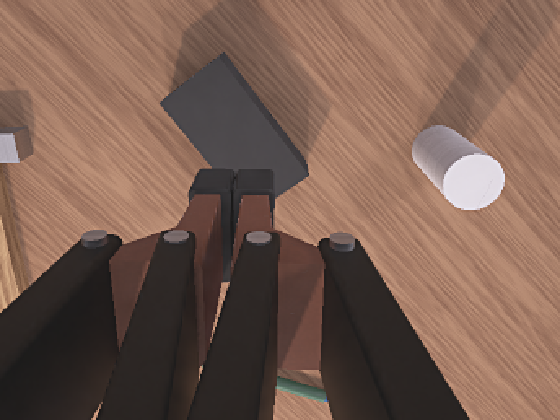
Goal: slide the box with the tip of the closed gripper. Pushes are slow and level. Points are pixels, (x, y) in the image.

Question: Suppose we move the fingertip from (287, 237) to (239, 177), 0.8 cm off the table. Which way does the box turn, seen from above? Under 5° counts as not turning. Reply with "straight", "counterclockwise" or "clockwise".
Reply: clockwise
